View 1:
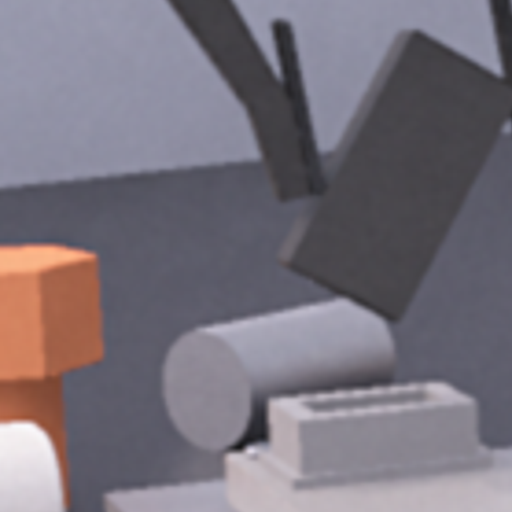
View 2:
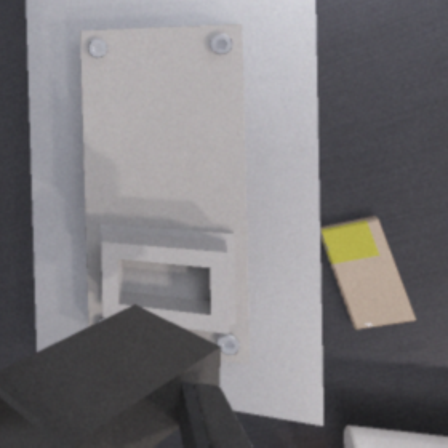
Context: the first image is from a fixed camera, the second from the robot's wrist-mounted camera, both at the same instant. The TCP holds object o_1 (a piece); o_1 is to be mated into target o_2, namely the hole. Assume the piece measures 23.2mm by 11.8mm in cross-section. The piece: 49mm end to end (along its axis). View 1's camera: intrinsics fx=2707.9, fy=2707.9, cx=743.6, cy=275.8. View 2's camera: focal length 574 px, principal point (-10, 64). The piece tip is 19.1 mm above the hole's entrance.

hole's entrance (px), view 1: (371, 400)
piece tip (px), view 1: (336, 293)
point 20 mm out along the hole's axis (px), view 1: (367, 291)
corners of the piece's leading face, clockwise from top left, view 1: (279, 264), (289, 268), (392, 323), (380, 318)
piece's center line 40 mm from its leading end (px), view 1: (439, 100)
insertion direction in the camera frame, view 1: [0.02, 0.99, 0.15]
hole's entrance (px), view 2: (163, 286)
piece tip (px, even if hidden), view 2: (176, 346)
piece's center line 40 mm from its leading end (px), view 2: (55, 419)
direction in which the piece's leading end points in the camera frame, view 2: [0.79, -0.05, 0.61]
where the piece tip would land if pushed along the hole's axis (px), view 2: (179, 311)
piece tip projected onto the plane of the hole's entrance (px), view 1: (340, 397)
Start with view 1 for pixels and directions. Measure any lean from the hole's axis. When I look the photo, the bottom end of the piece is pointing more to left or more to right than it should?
left
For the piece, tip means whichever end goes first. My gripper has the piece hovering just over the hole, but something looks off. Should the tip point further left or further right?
Further right.
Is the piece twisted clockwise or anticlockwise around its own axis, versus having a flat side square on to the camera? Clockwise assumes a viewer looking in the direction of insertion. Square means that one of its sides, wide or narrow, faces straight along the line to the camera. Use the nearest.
anticlockwise
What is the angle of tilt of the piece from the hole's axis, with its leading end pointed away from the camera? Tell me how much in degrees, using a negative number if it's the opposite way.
-10
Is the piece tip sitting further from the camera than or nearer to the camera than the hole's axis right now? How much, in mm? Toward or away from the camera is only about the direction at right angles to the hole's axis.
further, 4.9 mm
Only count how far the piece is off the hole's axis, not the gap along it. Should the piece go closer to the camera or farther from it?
Closer
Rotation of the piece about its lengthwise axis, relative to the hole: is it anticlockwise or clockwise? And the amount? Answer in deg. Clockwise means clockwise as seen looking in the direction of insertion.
clockwise, 4°
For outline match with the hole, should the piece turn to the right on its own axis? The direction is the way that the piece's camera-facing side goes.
yes
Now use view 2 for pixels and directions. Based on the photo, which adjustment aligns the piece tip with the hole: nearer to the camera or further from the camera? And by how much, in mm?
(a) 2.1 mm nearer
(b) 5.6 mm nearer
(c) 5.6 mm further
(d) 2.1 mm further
b
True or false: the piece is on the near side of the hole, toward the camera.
False
